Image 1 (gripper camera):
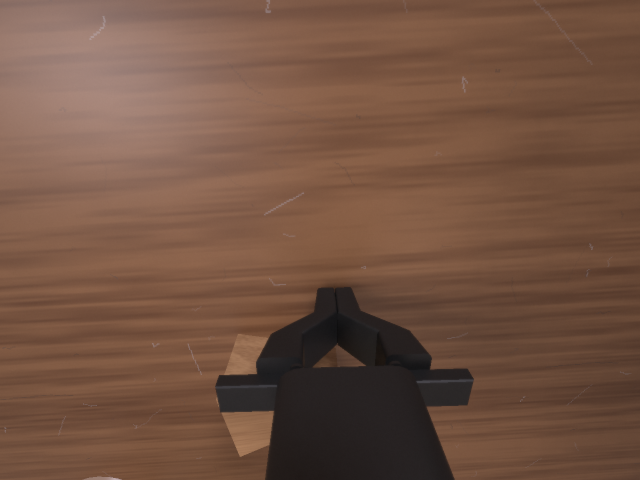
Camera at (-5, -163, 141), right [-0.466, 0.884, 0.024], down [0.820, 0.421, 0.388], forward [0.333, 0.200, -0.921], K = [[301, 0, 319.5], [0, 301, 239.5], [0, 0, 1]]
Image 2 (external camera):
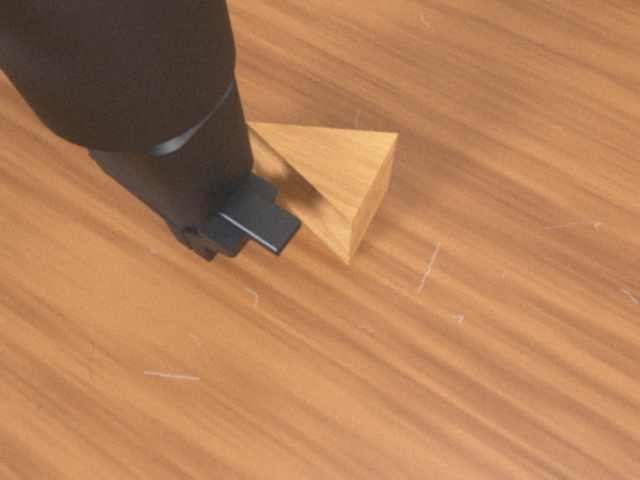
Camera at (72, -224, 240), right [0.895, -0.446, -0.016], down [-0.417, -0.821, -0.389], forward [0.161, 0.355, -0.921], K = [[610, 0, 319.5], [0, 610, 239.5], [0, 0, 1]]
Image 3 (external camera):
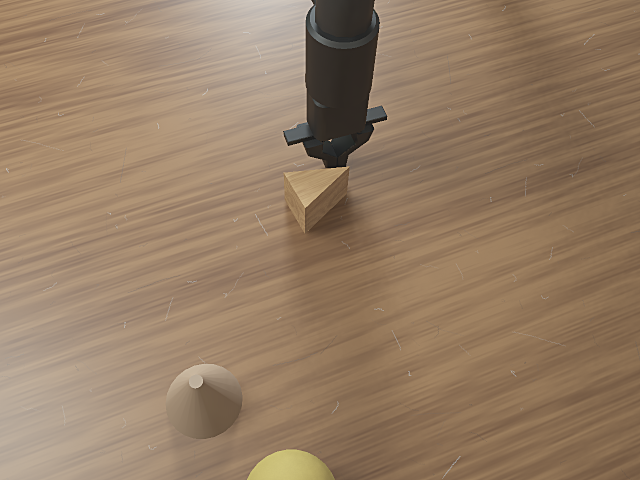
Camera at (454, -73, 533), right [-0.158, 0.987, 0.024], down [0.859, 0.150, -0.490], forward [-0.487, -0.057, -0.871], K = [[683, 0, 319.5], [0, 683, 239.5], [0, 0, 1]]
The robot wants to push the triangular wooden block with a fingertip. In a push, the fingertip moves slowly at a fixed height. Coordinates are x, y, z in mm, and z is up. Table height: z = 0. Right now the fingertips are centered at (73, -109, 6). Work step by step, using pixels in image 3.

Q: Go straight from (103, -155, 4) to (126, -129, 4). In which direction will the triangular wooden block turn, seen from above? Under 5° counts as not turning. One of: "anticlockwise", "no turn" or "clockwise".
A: Center of mass: (312, 195)
Path: (279, 180) to (303, 206)
Looking along the push, its line passes 6 mm right of the center of mass.
Pushing on the right turns it counterclockwise.
Answer: anticlockwise
